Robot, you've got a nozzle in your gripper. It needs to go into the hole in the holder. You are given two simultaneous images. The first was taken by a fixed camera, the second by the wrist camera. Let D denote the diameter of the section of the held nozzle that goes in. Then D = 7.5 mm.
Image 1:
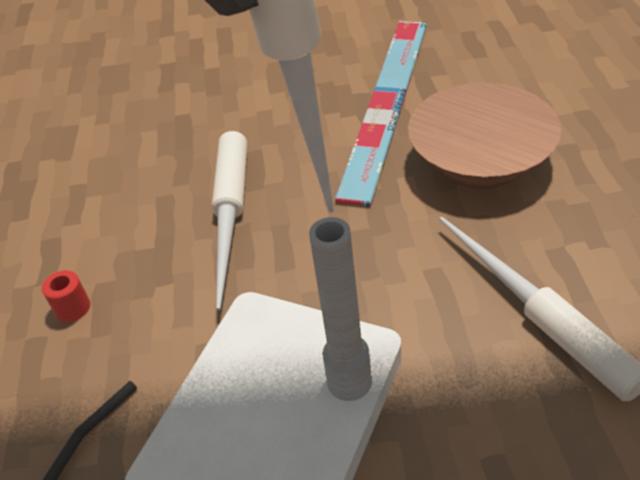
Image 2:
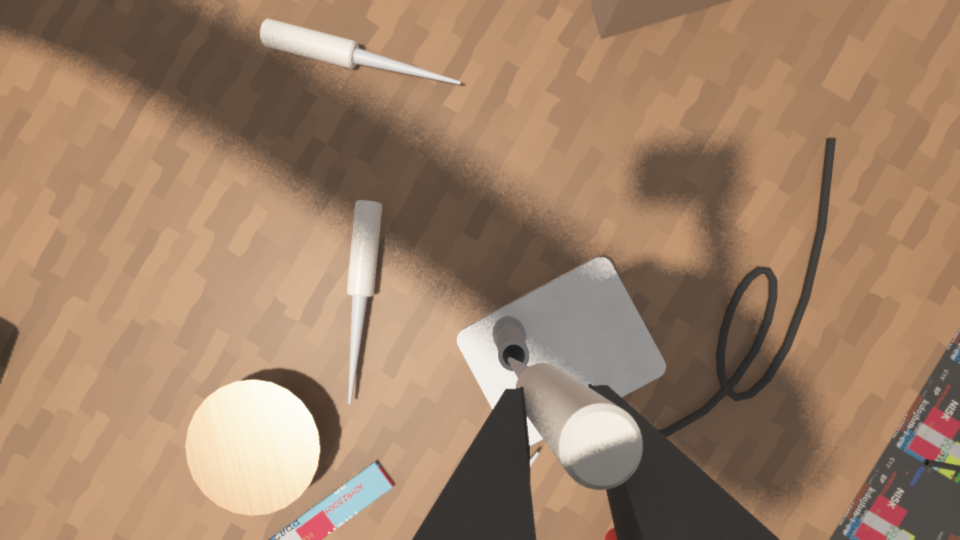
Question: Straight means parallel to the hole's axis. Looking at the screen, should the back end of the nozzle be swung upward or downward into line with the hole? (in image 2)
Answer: downward
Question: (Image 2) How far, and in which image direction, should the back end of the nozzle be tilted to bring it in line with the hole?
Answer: 6° to the left
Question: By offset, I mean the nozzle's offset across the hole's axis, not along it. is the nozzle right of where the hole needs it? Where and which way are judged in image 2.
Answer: no
